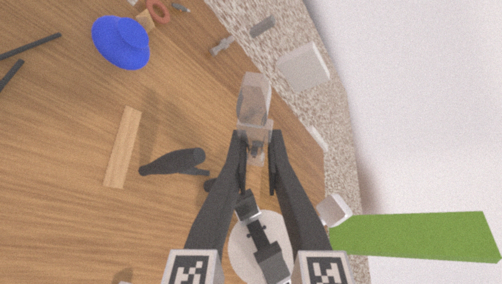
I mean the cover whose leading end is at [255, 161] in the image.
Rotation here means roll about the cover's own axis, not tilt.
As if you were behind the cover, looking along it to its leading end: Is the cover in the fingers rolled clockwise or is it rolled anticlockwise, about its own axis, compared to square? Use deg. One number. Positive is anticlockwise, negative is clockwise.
-9.9

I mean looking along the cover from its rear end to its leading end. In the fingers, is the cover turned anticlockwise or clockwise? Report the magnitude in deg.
9.9° clockwise
